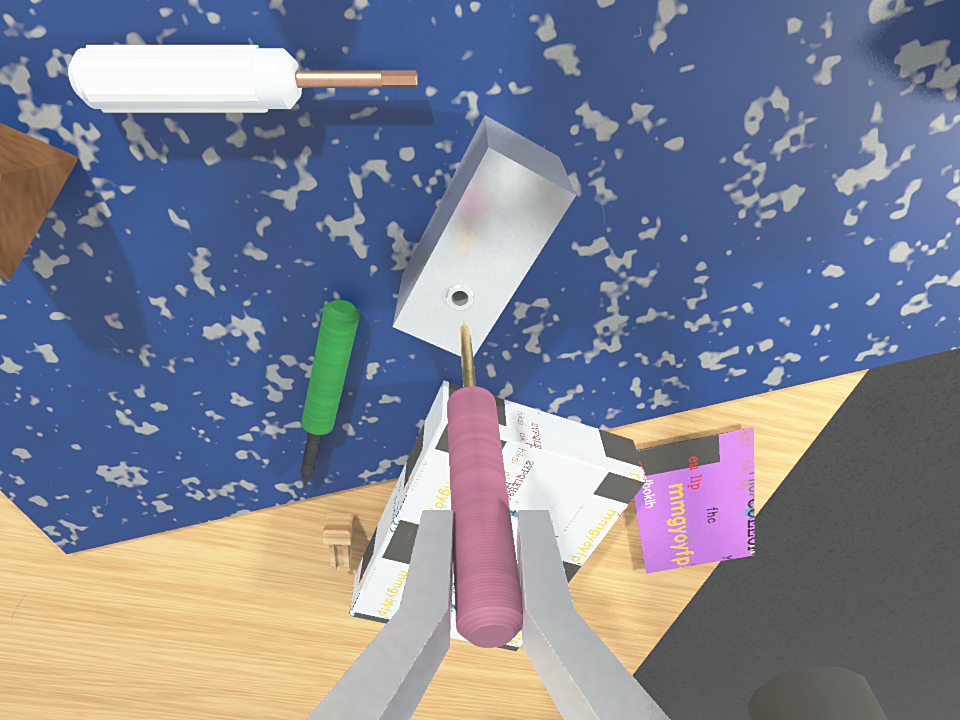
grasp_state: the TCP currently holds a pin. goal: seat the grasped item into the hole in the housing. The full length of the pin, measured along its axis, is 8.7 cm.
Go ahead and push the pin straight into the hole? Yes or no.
No. Swing the pin's rear end 3° to the left and 4° nearer to the camera, pivoting on its tip. Shift the pin 0.0012 m to the left and 0.0033 m further from the camera. Then slide it straight in.
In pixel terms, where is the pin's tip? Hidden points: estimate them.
[464, 321]
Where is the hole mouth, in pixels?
[459, 298]
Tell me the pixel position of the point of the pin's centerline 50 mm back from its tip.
[476, 460]
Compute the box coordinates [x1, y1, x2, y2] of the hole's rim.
[451, 290, 468, 305]
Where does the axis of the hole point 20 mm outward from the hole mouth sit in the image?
[459, 333]
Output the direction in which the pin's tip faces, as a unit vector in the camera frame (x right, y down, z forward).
[-0.07, -0.62, 0.78]
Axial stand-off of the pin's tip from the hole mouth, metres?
0.0190 m
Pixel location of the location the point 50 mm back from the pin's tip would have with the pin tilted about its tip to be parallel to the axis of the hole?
[463, 446]
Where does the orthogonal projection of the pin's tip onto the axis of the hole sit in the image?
[459, 331]
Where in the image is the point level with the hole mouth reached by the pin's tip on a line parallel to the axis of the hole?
[464, 288]
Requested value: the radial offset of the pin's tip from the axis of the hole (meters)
0.0035 m
